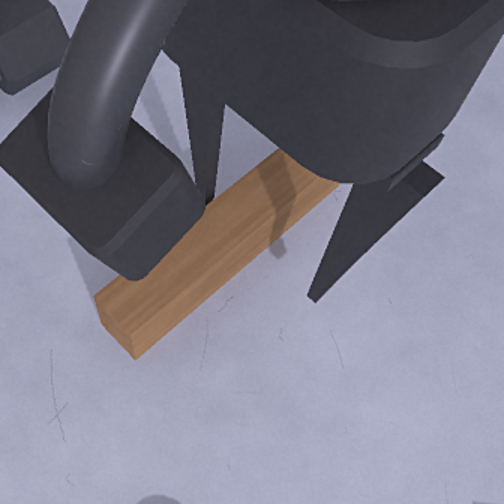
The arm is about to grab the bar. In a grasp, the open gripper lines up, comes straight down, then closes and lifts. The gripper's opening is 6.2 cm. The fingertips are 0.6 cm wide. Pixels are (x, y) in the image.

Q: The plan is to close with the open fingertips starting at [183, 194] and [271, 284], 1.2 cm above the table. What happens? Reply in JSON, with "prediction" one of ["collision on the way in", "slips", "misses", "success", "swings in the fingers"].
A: {"prediction": "success"}
